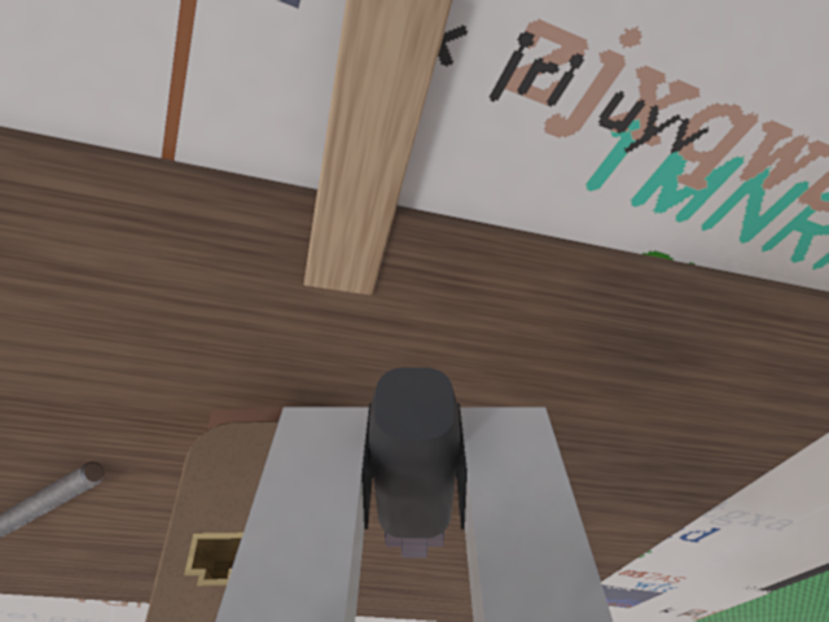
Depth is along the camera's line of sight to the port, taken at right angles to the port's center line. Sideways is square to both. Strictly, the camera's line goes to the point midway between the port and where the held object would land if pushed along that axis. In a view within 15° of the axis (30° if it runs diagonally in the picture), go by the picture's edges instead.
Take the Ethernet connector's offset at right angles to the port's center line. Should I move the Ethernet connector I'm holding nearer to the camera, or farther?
I should move it farther.
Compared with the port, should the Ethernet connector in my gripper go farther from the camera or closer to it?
It should go farther from the camera.
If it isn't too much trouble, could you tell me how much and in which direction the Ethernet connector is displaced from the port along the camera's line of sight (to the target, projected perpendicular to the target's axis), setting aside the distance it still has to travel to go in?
20.6 mm toward the camera
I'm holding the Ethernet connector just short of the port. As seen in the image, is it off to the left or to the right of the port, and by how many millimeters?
To the right, 39.1 mm
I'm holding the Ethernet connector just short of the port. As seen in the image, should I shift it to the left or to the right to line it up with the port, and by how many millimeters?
To the left, 39.1 mm
